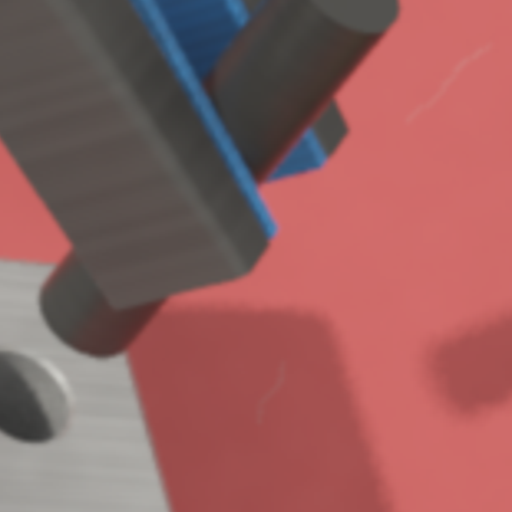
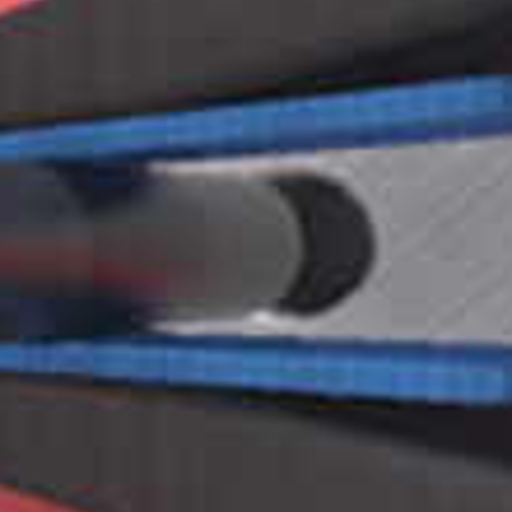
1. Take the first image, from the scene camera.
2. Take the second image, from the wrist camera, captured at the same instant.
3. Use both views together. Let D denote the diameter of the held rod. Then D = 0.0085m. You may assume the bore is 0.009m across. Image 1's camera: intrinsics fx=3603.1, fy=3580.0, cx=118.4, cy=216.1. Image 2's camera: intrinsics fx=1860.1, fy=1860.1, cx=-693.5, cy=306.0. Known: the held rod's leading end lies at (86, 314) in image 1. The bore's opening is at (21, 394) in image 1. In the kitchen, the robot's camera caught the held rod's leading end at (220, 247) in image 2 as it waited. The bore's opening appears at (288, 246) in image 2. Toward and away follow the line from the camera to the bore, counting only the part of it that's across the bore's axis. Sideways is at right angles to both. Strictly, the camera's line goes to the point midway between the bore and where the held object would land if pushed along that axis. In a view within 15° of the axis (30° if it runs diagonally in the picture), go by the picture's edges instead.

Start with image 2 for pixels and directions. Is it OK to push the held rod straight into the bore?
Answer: Yes. It's lined up and straight, so push it straight in.
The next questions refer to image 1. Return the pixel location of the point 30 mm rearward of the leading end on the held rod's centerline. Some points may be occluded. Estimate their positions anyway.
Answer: (272, 81)
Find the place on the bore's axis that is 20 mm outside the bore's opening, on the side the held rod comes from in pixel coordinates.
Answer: (135, 250)
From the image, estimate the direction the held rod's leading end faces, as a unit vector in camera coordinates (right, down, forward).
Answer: [-0.46, 0.59, 0.67]
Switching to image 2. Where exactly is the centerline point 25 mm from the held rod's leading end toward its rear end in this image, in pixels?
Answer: (35, 251)
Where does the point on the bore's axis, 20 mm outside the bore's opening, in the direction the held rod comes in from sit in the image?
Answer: (167, 249)
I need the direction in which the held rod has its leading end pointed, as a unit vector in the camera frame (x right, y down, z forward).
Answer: [0.70, -0.03, 0.71]
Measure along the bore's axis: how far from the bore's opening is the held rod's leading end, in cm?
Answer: 1.15 cm
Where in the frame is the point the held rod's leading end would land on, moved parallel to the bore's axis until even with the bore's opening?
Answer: (286, 245)
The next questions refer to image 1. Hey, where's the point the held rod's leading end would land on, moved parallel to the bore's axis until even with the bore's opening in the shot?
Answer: (22, 395)
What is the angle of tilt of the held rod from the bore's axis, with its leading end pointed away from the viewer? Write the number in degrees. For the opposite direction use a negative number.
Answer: 0
